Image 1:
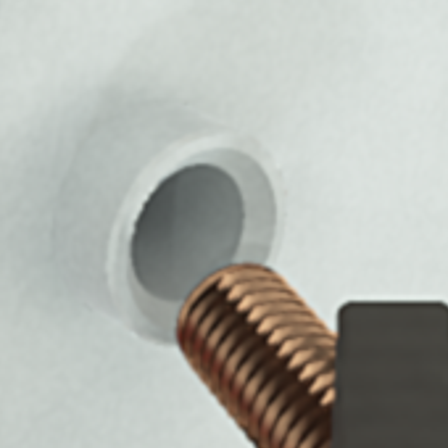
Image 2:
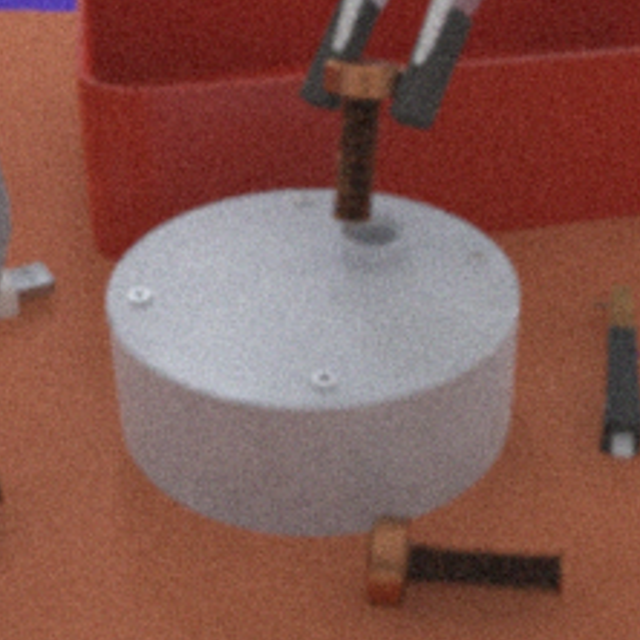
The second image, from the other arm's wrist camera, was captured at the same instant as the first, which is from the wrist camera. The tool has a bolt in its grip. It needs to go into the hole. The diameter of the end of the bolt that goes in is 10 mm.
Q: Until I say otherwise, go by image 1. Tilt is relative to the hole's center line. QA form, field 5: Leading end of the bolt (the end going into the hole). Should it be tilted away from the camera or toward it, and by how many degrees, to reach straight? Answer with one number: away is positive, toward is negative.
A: -7.2°
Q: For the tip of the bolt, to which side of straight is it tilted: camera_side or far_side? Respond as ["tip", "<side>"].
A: ["tip", "far_side"]
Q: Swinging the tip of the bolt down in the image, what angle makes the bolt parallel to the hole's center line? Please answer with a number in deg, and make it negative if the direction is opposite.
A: 13.4
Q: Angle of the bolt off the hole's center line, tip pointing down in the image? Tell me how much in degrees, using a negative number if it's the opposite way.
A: -13.4
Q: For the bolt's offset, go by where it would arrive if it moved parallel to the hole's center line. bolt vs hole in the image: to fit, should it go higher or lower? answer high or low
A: high
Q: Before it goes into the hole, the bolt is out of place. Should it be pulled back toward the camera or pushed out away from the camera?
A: Pulled back
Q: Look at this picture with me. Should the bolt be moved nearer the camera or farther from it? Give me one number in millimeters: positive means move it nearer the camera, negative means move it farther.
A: +5.0 mm
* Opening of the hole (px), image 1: (203, 241)
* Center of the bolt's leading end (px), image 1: (231, 315)
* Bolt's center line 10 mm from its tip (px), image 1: (291, 386)
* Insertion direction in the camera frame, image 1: [-0.69, -0.41, 0.59]
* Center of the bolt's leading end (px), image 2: (351, 219)
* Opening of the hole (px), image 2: (374, 230)
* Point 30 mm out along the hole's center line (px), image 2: (375, 115)
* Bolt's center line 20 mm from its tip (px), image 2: (359, 137)
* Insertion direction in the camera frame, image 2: [0.00, 0.94, 0.35]
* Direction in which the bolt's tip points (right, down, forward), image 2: [-0.09, 0.99, 0.11]
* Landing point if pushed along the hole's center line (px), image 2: (351, 223)
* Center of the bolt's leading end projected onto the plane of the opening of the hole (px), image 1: (220, 309)
